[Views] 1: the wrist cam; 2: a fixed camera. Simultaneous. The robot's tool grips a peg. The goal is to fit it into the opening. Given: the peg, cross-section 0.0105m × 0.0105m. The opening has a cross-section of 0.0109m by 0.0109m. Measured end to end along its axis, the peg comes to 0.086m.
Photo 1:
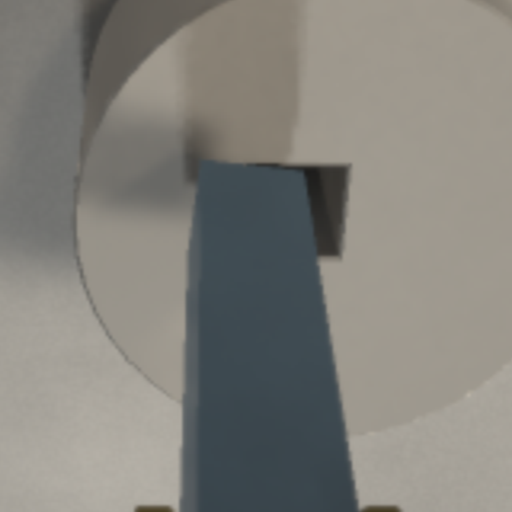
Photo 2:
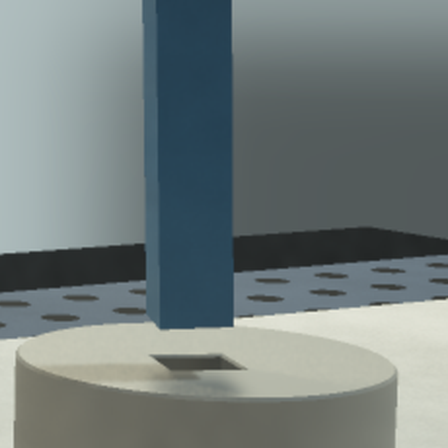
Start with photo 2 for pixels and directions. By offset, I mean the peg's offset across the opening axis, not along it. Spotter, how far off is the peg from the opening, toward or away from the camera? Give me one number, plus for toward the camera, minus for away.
+7 mm
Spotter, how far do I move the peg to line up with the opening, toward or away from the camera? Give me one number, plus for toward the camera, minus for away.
-7 mm
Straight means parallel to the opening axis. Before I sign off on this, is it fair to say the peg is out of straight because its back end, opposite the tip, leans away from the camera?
No
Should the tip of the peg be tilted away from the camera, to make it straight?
No
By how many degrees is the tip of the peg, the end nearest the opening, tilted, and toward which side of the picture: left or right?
2° to the right
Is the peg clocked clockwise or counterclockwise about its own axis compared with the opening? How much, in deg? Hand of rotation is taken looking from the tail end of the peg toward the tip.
Clockwise, 6°
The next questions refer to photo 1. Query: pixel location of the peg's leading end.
(244, 213)
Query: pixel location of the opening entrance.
(292, 212)
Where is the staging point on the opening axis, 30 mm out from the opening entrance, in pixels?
(319, 356)
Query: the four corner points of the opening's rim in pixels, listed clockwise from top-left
(245, 165), (347, 166), (338, 257), (240, 256)
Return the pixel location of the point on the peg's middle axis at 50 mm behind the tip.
(260, 483)
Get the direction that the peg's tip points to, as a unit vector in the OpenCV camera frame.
[0.05, -0.51, 0.86]
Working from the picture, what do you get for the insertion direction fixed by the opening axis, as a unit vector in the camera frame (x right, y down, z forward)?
[0.02, -0.56, 0.83]
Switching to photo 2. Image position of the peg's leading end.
(189, 320)
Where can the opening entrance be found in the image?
(197, 362)
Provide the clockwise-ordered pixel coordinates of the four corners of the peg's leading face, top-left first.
(146, 314), (217, 311), (233, 327), (159, 330)
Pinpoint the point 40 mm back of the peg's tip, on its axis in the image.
(186, 47)
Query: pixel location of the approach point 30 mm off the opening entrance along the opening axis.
(203, 164)
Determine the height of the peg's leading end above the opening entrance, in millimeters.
7 mm
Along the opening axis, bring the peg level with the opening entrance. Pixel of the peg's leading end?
(187, 370)
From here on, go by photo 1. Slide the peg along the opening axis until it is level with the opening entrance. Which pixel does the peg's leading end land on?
(241, 182)
